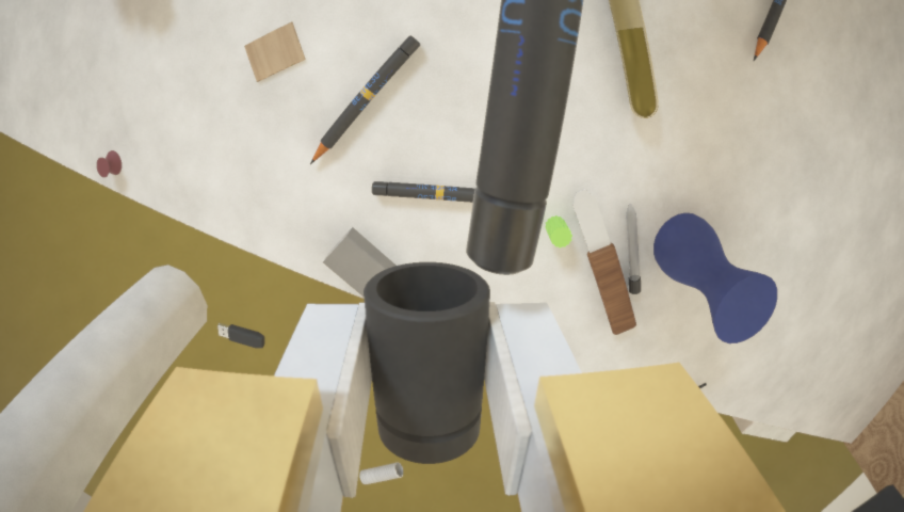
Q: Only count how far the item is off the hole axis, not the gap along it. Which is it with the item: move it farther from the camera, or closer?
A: Move it farther from the camera, 2 mm.
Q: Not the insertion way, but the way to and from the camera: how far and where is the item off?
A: 2 mm too close to the camera
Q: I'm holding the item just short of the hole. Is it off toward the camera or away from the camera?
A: It's off toward the camera.
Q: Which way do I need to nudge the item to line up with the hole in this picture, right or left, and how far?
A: Left, 11 mm
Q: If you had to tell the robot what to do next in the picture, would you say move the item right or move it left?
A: I'd say move it left.
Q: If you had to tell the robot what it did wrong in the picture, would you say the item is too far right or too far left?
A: I'd say it's too far right.
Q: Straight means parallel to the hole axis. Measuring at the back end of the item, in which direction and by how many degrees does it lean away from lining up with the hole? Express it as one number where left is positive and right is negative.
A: -6°
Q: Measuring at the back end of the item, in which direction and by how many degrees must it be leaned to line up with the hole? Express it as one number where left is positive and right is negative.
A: +6°
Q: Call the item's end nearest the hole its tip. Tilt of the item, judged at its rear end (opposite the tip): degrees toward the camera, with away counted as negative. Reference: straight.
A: 6°
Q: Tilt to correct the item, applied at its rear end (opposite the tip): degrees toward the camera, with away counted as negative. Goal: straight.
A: -6°
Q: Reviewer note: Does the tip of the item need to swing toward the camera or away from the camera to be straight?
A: The tip needs to swing 6° toward the camera.
